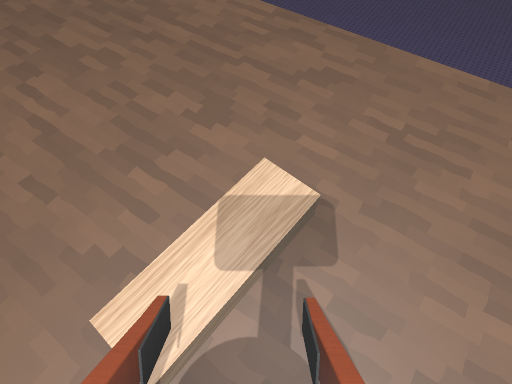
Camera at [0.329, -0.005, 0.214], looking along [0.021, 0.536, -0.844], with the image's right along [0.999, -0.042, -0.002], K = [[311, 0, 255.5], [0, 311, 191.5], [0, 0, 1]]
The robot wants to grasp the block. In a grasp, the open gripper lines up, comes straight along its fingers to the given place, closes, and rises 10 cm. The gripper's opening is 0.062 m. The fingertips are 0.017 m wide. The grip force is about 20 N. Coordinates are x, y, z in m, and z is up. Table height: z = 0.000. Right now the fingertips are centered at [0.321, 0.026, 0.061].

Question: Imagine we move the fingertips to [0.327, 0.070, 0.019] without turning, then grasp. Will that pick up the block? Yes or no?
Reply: No
